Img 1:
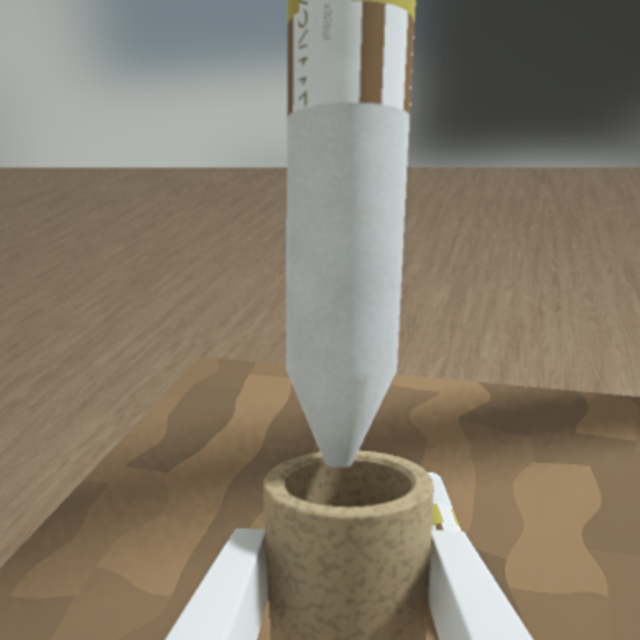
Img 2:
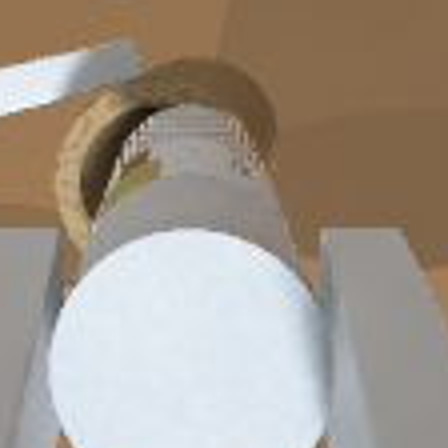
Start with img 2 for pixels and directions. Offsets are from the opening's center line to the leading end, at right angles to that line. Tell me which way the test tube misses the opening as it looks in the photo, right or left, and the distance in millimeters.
Right, 5.2 millimeters
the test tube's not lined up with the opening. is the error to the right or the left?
to the right
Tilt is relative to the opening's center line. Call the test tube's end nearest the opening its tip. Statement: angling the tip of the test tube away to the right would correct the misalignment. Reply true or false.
true
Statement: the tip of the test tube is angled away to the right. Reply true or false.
false
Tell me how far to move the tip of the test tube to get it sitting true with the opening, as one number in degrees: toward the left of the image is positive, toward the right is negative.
-6°
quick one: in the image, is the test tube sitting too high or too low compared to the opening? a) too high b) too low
a
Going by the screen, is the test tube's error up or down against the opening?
The error is up on the screen.
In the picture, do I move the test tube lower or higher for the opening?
Move it lower in the picture.
